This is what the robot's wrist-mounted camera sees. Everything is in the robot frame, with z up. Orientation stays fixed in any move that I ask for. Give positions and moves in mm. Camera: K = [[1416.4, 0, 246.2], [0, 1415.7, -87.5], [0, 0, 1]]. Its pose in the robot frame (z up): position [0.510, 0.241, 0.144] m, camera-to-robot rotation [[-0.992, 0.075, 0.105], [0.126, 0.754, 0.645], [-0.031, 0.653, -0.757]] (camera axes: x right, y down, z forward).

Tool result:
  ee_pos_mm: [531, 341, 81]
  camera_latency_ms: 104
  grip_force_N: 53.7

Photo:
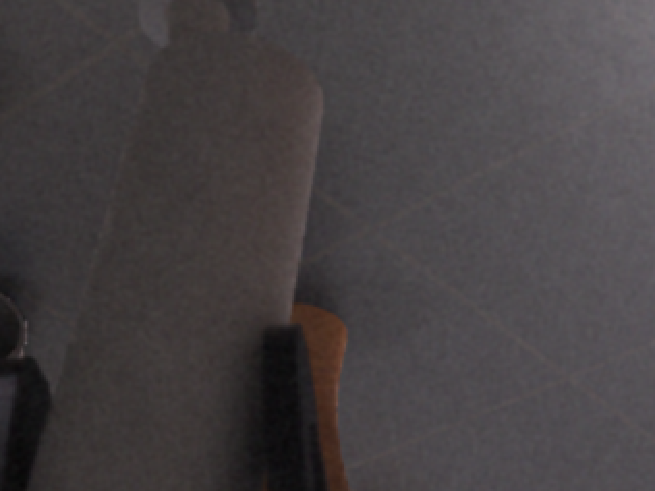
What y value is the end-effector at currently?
341
